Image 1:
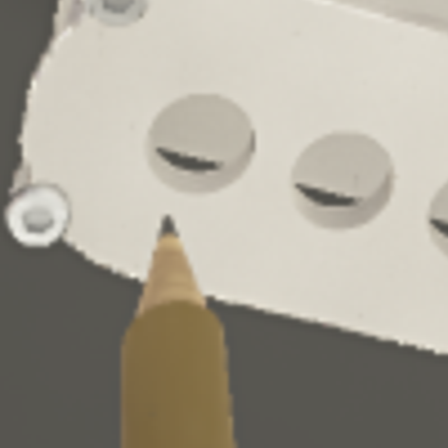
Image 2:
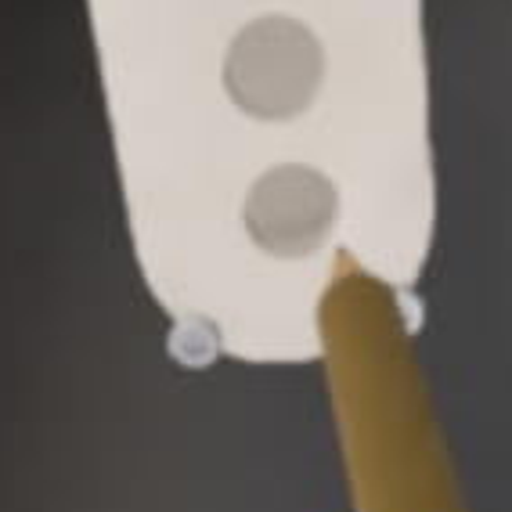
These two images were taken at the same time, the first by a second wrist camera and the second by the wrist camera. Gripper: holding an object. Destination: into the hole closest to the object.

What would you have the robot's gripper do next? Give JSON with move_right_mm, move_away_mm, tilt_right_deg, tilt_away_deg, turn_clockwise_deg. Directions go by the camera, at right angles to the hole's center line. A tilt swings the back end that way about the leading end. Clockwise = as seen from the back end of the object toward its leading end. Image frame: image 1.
{"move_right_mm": 3.1, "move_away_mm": -4.6, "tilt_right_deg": -4, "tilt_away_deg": -3, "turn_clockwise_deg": 0}
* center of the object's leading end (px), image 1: (167, 218)
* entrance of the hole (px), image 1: (200, 144)
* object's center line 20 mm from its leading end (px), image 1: (172, 330)
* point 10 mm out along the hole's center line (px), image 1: (198, 185)
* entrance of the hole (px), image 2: (292, 212)
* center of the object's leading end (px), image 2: (339, 248)
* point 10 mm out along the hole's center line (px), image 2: (295, 246)
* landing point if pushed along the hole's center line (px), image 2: (335, 219)
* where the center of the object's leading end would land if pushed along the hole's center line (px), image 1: (170, 182)
